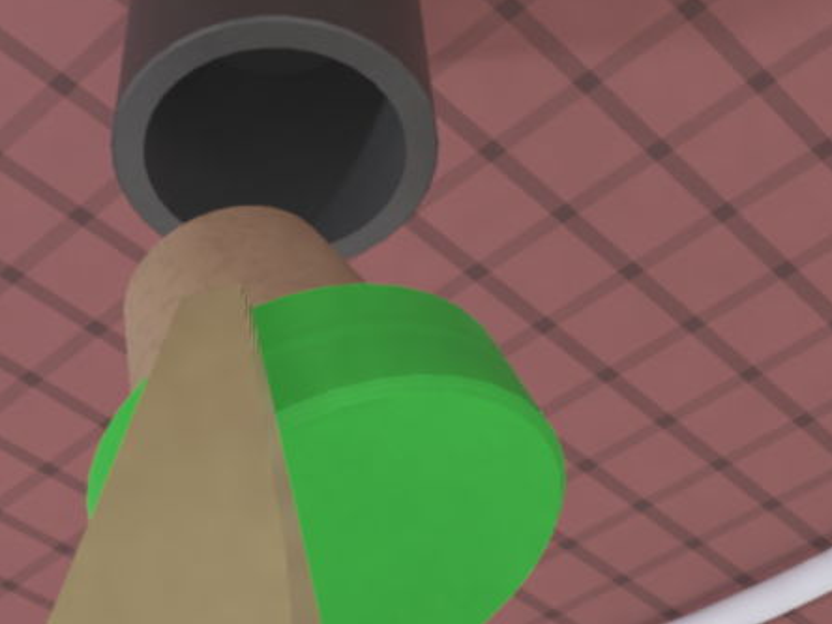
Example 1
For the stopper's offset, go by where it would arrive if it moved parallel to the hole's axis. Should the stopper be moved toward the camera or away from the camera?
toward the camera
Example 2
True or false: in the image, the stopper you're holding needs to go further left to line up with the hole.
False
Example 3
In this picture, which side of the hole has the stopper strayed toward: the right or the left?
It has strayed toward the left.
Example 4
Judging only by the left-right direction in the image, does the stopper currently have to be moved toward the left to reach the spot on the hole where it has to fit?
No
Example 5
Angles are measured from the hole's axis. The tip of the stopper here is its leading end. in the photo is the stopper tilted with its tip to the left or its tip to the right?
left
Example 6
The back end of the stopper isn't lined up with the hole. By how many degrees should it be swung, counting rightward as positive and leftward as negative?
-17.9°
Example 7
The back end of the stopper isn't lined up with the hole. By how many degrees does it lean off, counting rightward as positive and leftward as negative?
+17.9°
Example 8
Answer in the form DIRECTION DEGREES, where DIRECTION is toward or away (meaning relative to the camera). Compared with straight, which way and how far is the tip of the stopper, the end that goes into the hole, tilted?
away 4.9
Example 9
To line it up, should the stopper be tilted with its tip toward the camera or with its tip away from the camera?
Tilt it 4.9° with its tip toward the camera.
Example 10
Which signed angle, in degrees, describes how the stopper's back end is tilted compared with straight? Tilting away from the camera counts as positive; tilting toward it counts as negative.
-4.9°
